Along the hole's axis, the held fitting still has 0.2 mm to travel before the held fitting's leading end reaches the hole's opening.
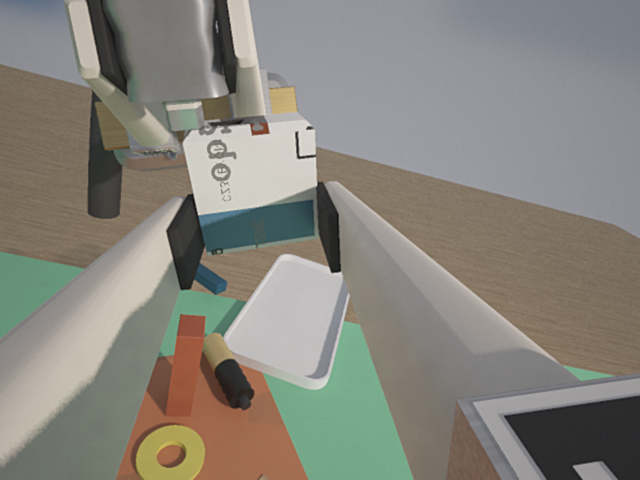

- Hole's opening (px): [226, 123]
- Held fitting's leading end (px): [186, 127]
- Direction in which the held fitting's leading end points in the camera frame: [0.03, 0.85, 0.52]
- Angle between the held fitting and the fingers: 112.7 degrees
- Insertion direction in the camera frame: [0.04, 0.86, 0.51]
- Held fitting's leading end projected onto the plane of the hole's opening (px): [186, 128]
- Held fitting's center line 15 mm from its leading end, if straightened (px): [171, 58]
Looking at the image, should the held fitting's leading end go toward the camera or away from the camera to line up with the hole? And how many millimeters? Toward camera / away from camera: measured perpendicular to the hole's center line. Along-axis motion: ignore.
1.3 mm away
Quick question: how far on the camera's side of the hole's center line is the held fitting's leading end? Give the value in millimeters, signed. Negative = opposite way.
1.3
